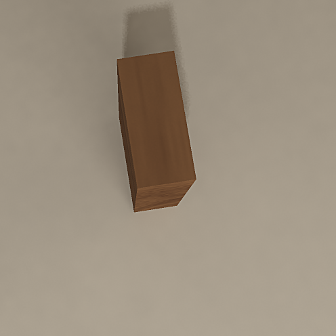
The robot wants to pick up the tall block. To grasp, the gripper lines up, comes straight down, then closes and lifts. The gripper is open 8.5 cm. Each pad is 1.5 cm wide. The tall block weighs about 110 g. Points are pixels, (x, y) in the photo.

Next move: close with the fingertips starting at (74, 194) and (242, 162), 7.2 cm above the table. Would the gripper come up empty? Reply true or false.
false
